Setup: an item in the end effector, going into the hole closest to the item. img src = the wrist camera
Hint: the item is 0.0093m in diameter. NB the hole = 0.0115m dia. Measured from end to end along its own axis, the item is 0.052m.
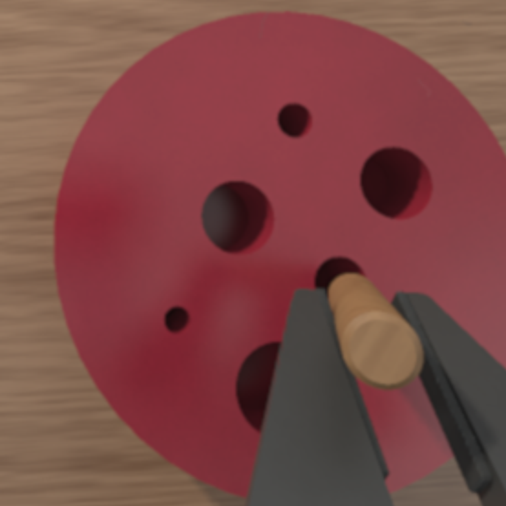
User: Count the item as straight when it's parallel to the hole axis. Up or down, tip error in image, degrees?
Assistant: Up 5°
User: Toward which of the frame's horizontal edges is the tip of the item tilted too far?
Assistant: Toward the top edge
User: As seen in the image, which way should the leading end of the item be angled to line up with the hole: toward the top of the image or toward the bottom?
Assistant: bottom
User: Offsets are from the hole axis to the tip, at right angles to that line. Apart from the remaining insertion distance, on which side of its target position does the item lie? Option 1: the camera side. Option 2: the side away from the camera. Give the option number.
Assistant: 1
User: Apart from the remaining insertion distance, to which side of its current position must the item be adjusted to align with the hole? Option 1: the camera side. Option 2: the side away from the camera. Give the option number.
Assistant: 2
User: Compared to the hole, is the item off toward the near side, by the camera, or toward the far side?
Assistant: Toward the near side, 1.1 mm.
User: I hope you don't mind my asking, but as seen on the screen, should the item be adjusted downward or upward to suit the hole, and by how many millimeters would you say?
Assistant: Upward, 2.0 mm
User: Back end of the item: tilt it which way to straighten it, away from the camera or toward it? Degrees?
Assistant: Away from the camera, 19°
